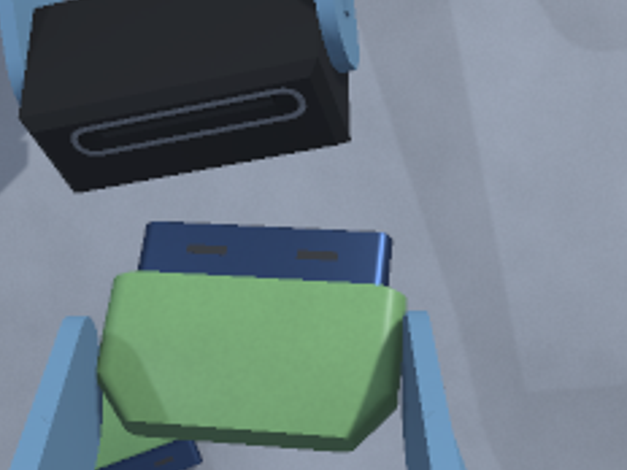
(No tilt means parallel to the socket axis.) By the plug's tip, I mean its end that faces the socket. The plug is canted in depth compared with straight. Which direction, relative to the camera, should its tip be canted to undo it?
Away from the camera
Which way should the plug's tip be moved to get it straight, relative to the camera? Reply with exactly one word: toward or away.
away
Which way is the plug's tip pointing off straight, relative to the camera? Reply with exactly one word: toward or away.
toward
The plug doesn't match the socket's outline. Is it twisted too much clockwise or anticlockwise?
clockwise
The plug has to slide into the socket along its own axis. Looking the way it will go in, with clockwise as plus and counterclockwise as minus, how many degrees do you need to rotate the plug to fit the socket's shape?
-9°
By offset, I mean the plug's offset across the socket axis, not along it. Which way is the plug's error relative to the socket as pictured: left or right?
Right
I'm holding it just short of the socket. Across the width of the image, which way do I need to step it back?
To the left.
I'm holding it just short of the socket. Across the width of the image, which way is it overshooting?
To the right.
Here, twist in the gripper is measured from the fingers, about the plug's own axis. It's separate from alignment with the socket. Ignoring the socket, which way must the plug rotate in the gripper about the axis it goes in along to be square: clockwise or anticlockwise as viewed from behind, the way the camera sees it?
clockwise
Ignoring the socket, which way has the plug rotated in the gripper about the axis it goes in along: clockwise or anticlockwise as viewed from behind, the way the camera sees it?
anticlockwise
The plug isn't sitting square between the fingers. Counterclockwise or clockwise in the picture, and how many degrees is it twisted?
Counterclockwise, 6°
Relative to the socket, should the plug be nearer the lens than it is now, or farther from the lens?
Farther
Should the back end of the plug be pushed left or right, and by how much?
Right, 7°
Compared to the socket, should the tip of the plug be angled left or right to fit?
Left.
